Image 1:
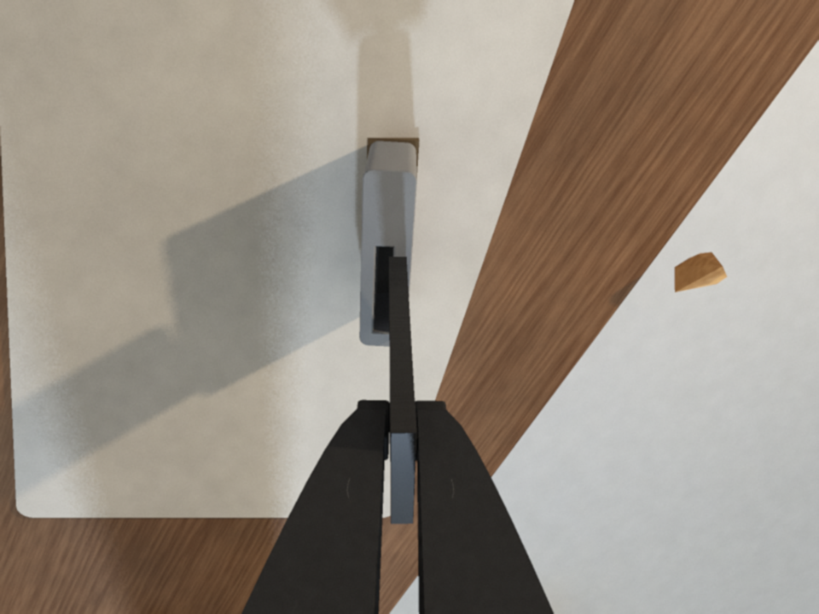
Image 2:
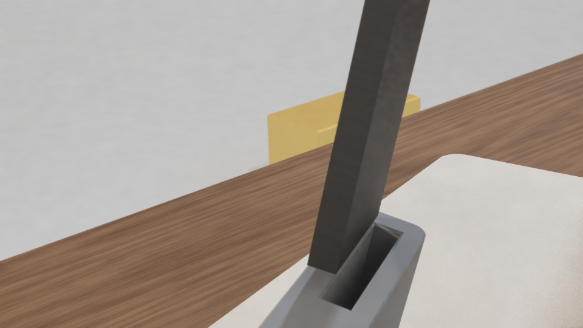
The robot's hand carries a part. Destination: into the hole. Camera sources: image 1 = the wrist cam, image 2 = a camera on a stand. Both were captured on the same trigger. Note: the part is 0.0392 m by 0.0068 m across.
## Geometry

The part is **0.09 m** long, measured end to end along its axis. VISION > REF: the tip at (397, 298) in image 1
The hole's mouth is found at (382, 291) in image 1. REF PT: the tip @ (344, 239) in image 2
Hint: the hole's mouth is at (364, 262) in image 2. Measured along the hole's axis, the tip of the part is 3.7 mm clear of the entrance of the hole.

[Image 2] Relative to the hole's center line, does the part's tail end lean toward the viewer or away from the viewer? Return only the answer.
Away
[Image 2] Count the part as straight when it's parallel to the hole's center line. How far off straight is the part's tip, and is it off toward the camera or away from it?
6.3°, toward the camera
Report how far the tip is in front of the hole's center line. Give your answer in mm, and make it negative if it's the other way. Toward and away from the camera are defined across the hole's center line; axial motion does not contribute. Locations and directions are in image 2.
-2.0
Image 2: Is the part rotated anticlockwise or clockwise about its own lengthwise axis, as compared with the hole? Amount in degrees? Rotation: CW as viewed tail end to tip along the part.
2.4° anticlockwise
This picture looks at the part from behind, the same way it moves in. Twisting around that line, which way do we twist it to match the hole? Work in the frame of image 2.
Clockwise.
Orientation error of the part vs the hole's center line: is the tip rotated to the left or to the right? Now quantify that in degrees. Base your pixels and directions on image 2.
1.1° right
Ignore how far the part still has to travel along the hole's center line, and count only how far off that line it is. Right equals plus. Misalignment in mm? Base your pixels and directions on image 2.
-5.8 mm
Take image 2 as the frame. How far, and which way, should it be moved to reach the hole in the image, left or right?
5.8 mm right
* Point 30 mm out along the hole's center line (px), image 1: (379, 329)
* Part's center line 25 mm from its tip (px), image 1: (398, 336)
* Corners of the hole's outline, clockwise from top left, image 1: (375, 246), (393, 247), (389, 333), (372, 332)
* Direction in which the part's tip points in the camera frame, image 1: [-0.03, -0.58, 0.82]
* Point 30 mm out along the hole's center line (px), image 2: (393, 151)
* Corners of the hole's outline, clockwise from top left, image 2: (375, 223), (401, 232), (351, 308), (321, 297)
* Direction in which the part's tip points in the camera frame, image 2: [-0.19, 0.92, 0.35]
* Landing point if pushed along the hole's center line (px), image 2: (341, 252)
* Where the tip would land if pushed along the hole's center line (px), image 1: (397, 294)
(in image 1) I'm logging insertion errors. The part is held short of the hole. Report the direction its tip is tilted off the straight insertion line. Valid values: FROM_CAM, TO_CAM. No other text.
TO_CAM
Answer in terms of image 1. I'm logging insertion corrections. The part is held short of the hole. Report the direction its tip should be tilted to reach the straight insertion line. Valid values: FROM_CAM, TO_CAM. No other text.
FROM_CAM
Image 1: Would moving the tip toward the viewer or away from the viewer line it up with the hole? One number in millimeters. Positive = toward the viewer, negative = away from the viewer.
+0.8
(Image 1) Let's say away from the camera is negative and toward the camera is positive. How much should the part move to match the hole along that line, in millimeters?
+0.8 mm
